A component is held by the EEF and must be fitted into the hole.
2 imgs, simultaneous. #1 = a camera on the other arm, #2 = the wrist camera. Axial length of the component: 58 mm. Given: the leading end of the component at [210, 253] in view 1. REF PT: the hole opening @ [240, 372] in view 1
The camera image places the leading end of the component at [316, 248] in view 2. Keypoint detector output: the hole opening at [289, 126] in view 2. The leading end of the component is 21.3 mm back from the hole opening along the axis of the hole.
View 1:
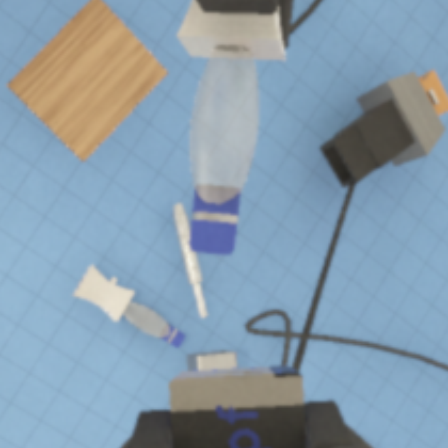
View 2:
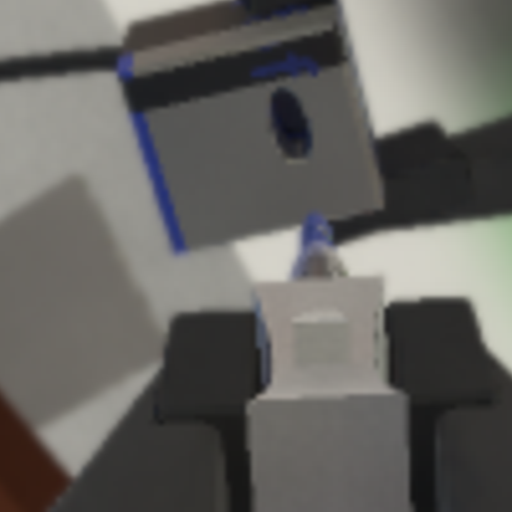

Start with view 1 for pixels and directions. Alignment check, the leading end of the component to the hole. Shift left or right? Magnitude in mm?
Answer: Right, 4.1 mm
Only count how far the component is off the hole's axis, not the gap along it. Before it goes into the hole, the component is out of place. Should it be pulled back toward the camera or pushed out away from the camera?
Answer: Pushed out
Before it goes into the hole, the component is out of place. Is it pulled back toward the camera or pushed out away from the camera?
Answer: Pulled back
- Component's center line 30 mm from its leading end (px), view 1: [229, 75]
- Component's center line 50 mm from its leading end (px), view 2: [329, 462]
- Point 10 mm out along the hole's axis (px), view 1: [237, 316]
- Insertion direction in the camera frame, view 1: [0.06, 0.99, 0.08]
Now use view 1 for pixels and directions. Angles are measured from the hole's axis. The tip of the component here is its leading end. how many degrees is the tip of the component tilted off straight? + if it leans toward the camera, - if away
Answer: -2.7°
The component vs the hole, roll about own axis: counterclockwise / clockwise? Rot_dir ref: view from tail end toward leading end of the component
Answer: Clockwise
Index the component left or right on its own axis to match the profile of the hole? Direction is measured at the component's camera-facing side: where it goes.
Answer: Right
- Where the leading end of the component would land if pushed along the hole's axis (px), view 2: [314, 157]
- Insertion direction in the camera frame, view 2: [0.04, -0.47, 0.88]
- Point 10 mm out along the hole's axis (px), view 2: [289, 165]
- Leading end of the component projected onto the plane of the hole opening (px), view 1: [217, 374]
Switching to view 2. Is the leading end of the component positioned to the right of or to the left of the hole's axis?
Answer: Right
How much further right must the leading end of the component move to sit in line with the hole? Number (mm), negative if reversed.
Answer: -2.6
